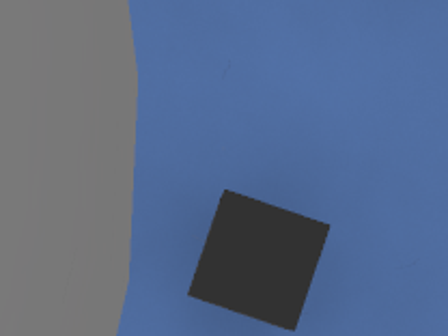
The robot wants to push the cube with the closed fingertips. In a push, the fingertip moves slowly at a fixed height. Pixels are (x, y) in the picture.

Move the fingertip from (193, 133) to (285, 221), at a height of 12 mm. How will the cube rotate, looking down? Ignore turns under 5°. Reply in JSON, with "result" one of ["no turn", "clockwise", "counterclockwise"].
{"result": "clockwise"}
